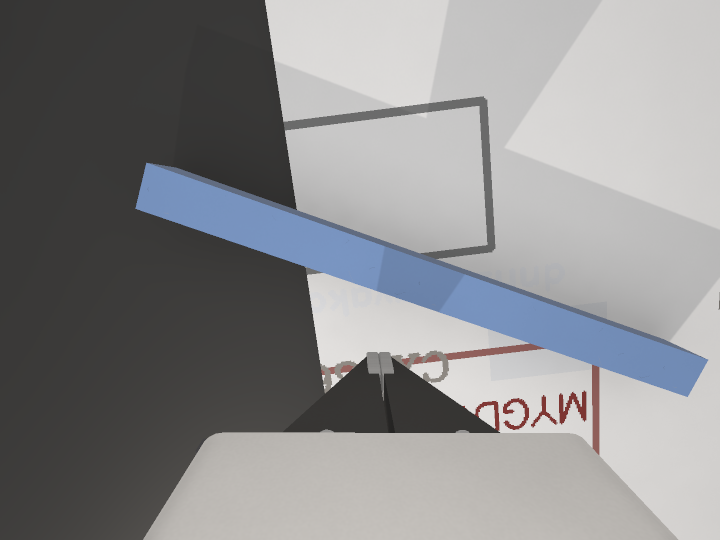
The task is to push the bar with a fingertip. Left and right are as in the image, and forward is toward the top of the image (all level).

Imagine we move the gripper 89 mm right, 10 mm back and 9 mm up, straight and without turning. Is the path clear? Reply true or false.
true

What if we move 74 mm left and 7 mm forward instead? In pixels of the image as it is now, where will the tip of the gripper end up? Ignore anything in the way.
(208, 349)
